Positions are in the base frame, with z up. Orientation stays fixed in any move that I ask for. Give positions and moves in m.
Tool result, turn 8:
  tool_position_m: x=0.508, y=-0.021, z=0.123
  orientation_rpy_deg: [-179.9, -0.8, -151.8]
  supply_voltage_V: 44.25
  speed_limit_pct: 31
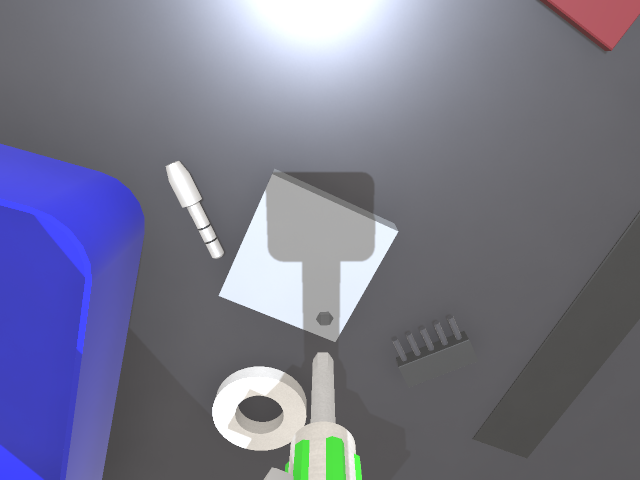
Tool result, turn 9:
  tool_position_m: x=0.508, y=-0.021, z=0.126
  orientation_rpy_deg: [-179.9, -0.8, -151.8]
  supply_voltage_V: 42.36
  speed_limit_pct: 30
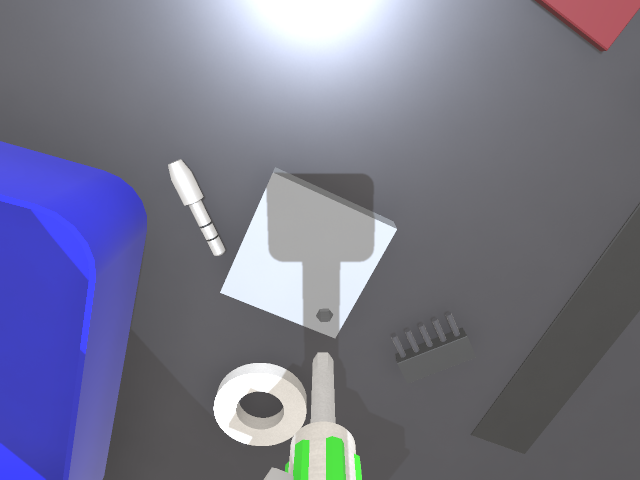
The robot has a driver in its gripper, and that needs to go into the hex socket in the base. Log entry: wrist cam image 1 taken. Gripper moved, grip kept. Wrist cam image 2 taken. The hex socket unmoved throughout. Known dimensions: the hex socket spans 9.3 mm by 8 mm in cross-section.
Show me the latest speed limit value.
30%
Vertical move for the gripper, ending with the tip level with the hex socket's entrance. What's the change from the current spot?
x=0.000, y=0.000, z=-0.039
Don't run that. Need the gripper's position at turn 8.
x=0.508, y=-0.021, z=0.123
